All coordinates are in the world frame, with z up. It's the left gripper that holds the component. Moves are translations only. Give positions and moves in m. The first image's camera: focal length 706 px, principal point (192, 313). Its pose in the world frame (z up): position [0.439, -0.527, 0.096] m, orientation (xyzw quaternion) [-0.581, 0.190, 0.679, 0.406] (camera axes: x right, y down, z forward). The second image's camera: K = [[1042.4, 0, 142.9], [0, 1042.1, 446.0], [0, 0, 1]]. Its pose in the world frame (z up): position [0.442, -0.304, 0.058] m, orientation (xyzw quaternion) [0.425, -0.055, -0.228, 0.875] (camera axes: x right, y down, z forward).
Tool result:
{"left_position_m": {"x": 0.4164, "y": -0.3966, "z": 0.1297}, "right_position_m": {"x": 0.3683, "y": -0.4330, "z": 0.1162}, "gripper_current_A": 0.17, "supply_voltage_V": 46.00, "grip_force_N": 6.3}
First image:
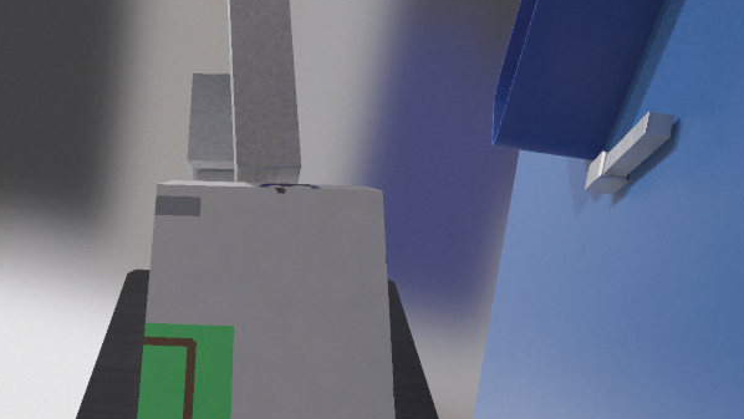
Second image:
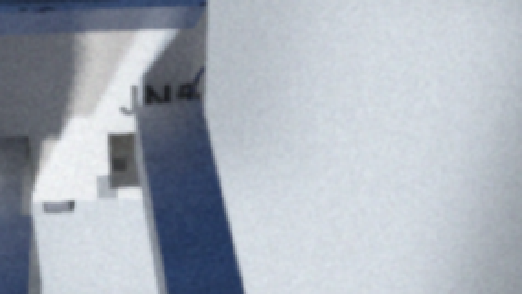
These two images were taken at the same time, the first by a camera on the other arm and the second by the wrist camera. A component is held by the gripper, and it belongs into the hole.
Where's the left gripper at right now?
{"x": 0.4164, "y": -0.3966, "z": 0.1297}
